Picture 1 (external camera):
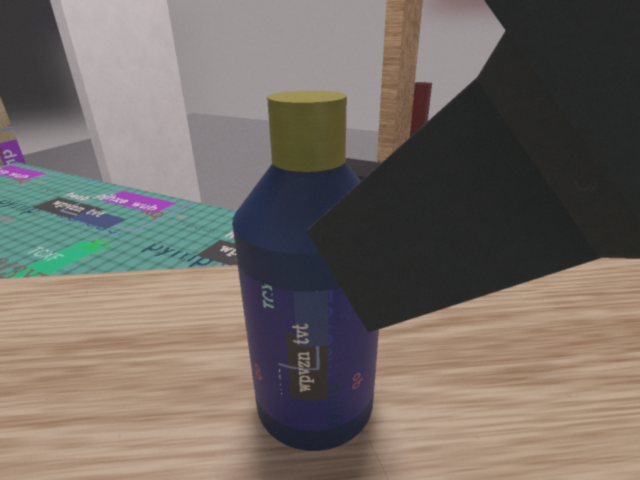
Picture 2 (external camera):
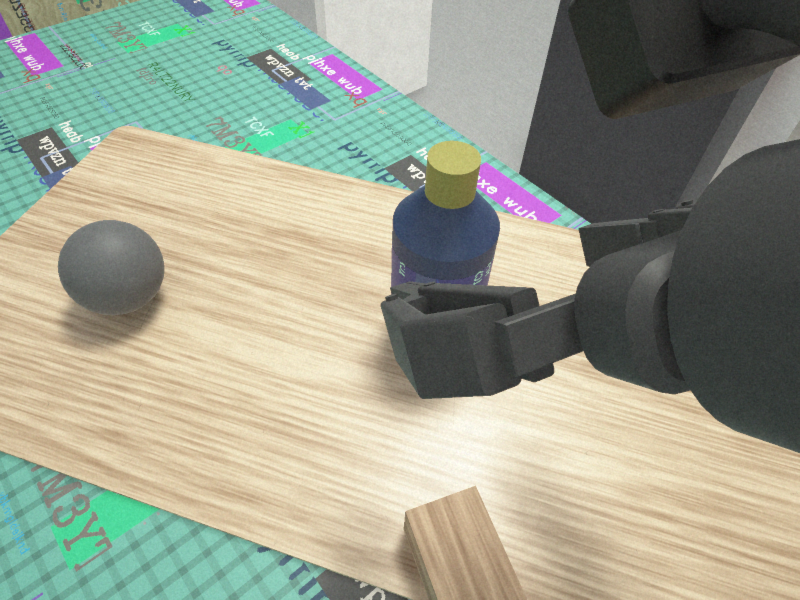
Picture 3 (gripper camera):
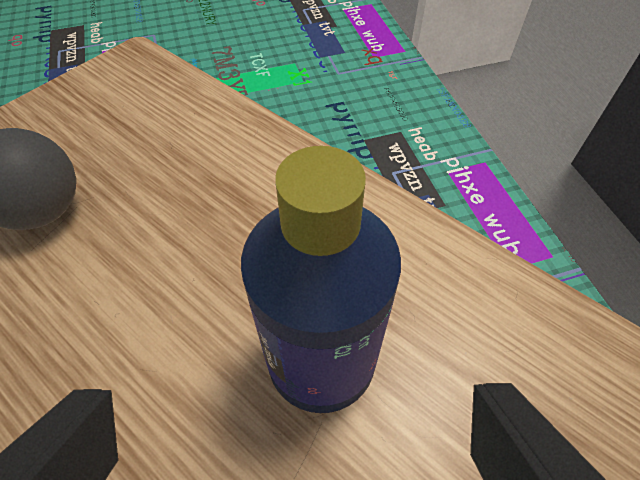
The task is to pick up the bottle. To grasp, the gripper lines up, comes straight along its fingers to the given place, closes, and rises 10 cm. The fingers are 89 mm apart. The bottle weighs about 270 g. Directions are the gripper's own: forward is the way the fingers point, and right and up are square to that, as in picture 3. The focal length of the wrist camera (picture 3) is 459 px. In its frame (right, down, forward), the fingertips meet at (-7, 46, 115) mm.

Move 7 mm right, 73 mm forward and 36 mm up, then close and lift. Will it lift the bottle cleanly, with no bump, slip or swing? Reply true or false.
true

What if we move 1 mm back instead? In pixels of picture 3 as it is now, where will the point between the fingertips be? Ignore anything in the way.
(293, 425)
